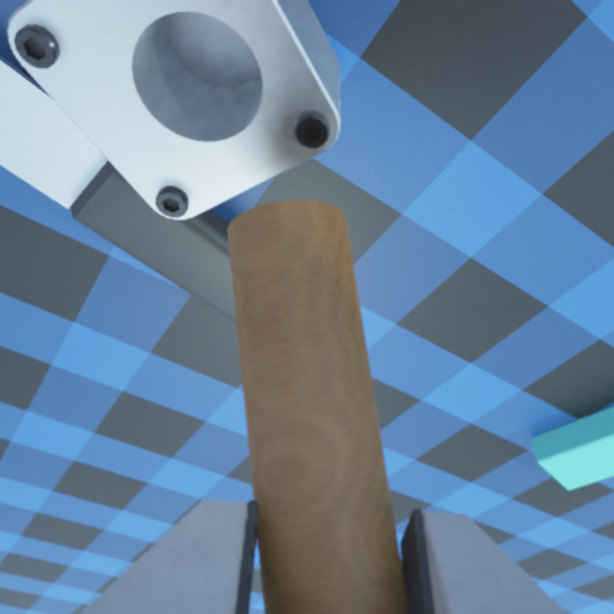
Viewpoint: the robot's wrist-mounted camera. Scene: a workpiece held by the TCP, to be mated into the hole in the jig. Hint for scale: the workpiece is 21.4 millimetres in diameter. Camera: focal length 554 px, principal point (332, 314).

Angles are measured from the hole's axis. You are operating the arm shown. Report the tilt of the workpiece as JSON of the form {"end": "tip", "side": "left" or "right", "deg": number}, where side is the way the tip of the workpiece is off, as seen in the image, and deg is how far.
{"end": "tip", "side": "left", "deg": 16.9}
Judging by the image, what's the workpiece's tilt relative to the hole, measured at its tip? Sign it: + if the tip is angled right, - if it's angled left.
-16.9°
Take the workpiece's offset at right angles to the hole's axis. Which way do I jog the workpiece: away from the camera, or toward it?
toward
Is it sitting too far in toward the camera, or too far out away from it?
Too far out away from it
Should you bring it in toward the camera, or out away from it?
In toward the camera
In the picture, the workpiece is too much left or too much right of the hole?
Too much right
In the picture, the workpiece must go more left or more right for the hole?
More left
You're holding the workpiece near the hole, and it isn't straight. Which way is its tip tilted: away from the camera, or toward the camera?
toward
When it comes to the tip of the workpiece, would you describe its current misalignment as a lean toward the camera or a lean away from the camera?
Toward
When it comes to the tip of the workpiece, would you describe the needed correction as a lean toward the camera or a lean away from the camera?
Away
